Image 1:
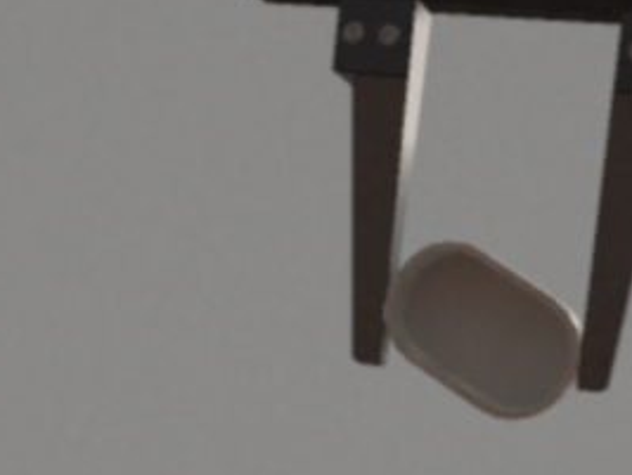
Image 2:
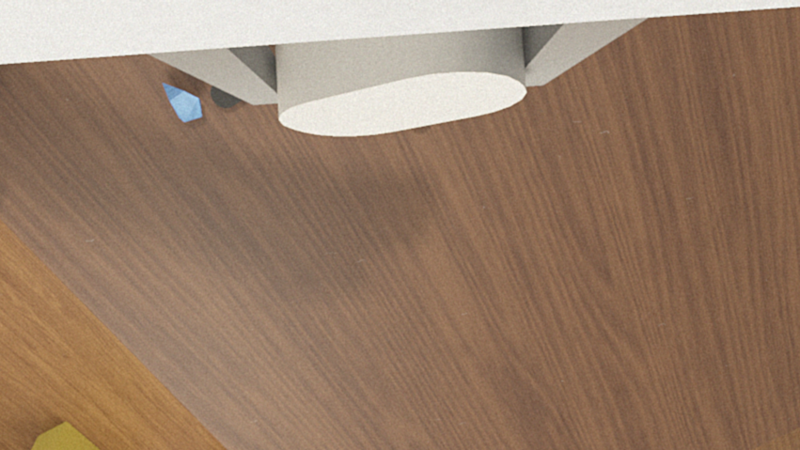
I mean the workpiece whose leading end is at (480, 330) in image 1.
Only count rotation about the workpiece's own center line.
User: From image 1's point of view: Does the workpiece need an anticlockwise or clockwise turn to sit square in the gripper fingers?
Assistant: anticlockwise
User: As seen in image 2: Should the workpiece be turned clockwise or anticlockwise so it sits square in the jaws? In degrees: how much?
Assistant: clockwise, 27 deg
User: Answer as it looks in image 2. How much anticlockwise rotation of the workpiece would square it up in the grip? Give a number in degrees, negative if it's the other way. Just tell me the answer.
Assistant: -27
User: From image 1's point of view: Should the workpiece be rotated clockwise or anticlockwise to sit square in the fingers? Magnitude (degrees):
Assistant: anticlockwise, 27 deg
